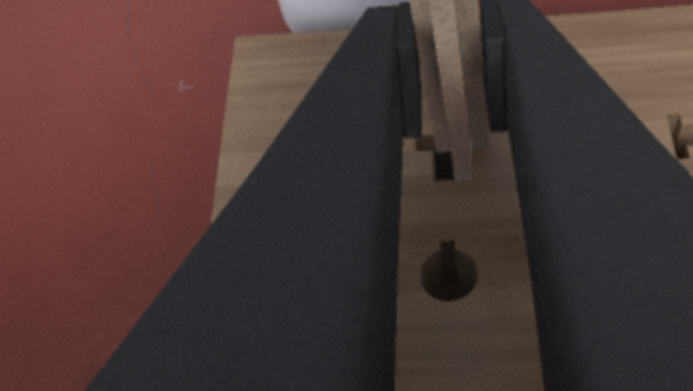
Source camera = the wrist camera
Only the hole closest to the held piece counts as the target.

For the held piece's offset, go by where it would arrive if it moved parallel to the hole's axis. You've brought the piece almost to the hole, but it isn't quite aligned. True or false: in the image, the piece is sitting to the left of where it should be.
False
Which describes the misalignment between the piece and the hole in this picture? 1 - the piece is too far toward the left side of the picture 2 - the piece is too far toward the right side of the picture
2
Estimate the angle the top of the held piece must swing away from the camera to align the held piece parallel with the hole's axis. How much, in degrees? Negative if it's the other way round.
0
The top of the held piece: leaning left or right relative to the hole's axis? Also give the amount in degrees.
Left, 2°
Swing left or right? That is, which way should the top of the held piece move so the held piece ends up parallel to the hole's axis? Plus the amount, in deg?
Right, 2°
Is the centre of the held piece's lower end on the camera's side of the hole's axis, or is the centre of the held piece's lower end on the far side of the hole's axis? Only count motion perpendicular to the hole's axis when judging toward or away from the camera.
Camera's side
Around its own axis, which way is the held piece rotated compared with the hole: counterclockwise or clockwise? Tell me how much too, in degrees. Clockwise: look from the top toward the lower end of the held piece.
0°
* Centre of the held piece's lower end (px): x=463, y=157
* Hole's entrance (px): x=443, y=155
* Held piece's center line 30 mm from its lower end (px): x=449, y=47
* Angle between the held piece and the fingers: 64°
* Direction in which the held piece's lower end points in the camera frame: [0.14, 0.66, 0.74]
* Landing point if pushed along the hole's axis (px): x=463, y=162
